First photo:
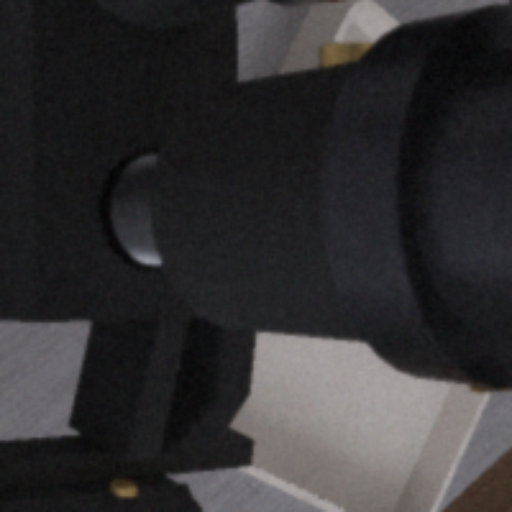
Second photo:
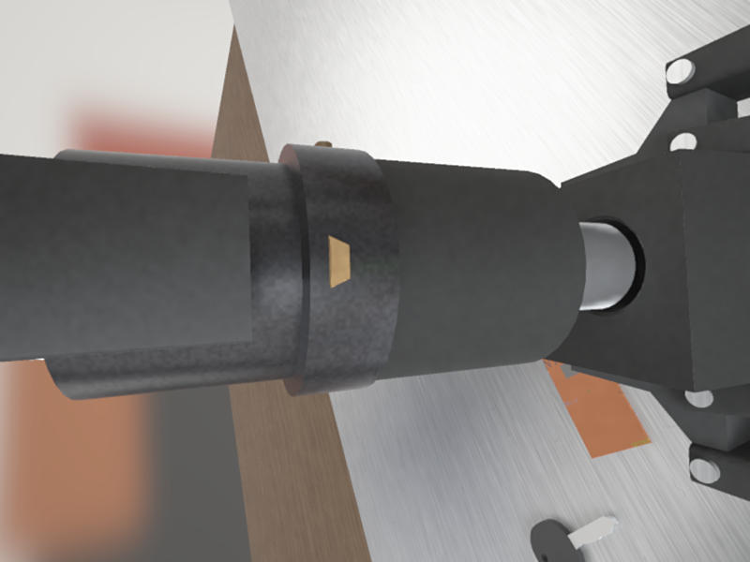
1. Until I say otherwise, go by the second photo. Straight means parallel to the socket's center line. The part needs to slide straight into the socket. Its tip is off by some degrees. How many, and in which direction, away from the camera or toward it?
2 degrees, away from the camera.
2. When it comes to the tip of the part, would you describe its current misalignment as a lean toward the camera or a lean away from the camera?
Away
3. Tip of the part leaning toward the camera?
No
